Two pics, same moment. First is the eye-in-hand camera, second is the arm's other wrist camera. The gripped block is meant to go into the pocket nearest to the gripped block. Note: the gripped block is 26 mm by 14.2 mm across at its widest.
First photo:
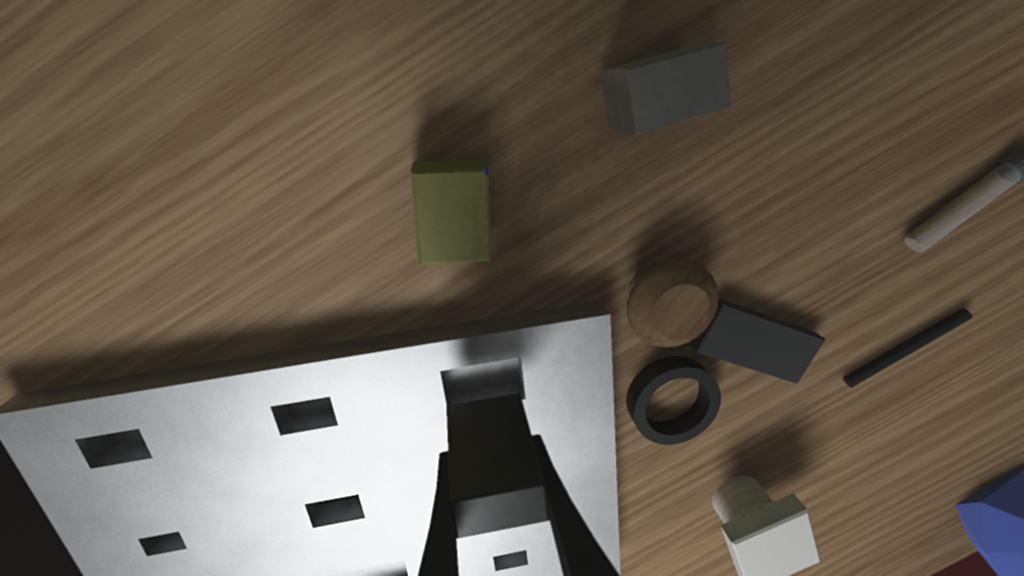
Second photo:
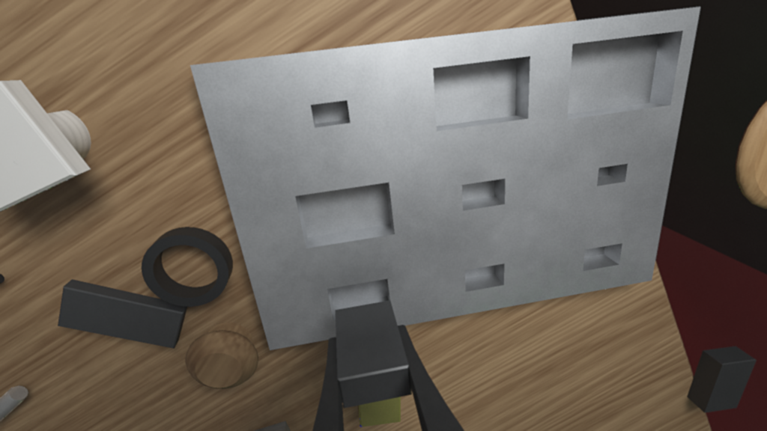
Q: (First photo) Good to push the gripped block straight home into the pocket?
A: Yes. It's lined up and straight, so guide it straight in.
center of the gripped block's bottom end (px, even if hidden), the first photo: (485, 414)
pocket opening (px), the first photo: (483, 385)
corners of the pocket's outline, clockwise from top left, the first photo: (439, 370), (521, 357), (525, 399), (447, 413)
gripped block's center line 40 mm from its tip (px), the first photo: (499, 501)
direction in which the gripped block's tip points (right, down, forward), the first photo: [-0.14, -0.38, 0.92]
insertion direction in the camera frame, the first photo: [-0.14, -0.37, 0.92]
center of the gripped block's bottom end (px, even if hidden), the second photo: (364, 316)
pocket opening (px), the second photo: (360, 299)
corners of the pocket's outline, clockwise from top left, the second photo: (327, 289), (387, 278), (391, 309), (333, 319)
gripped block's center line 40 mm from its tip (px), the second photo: (374, 379)
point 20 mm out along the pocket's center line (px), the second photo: (363, 323)
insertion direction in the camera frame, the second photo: [-0.14, -0.36, 0.92]
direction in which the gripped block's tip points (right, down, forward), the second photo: [-0.14, -0.35, 0.93]
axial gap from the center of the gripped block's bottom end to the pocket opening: 0.0168 m
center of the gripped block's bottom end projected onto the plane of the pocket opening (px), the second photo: (361, 297)
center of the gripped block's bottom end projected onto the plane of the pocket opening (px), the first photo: (481, 388)
